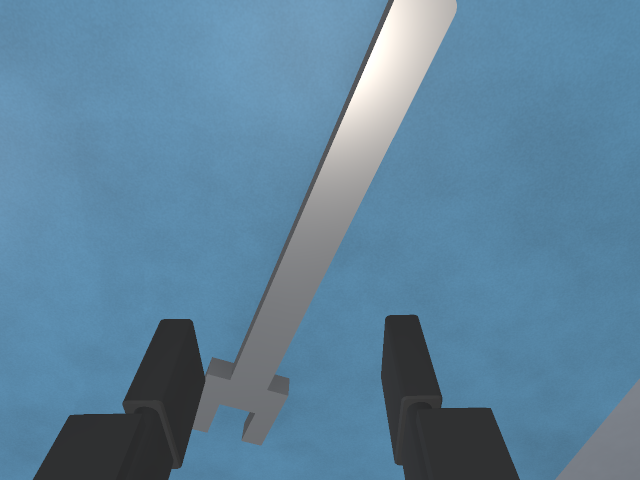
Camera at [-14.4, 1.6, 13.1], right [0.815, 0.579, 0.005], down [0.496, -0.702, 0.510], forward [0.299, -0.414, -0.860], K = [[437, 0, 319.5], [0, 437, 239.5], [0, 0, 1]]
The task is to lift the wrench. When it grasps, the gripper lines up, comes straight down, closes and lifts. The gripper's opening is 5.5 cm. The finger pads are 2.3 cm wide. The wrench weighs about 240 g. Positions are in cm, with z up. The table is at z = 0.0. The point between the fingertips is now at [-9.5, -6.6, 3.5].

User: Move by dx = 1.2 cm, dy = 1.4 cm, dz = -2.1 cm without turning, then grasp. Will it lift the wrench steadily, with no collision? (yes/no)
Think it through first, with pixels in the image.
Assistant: Open fingertips: [266, 297] and [428, 294]
Their height above the table: 1.4 cm
Way in: clear.
Between the pads: nothing. They close 0.5 cm short of it.
Answer: no
